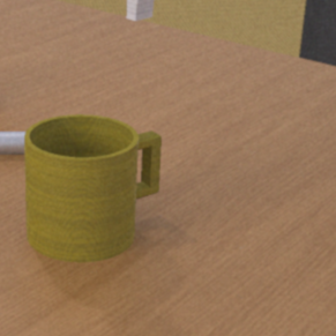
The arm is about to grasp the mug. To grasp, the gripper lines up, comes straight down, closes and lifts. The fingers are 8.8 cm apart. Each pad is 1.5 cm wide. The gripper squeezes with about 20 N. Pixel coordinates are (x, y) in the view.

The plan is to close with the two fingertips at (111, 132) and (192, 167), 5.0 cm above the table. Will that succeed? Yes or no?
Yes
